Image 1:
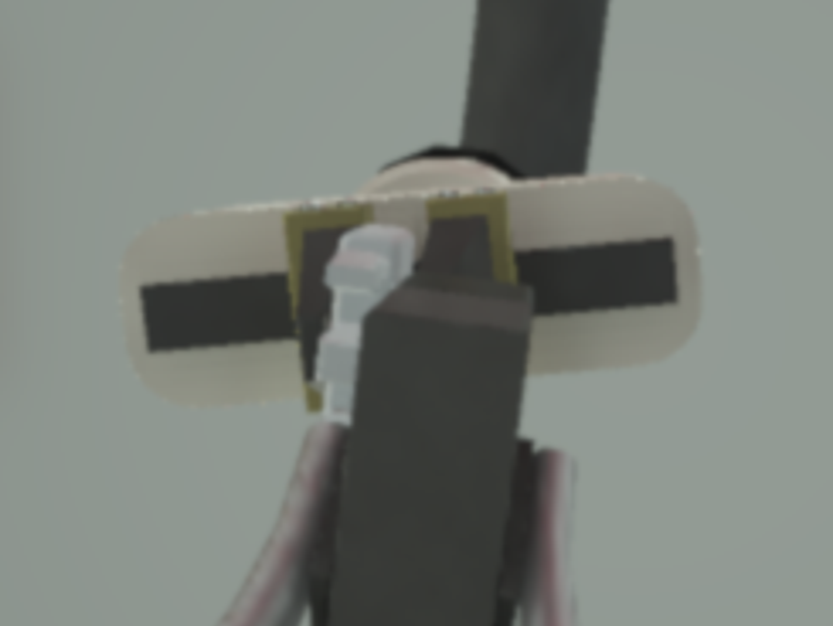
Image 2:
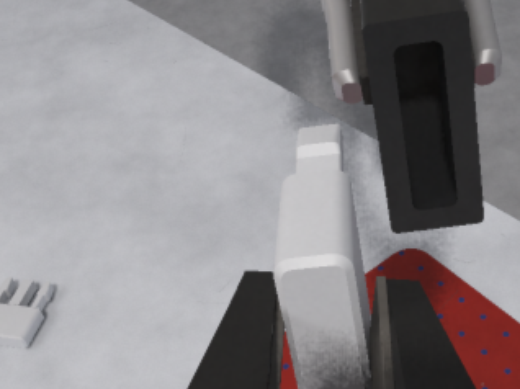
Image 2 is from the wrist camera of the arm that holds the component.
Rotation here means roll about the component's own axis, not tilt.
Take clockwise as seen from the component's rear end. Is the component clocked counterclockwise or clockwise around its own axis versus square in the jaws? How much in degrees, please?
Counterclockwise, 12 degrees
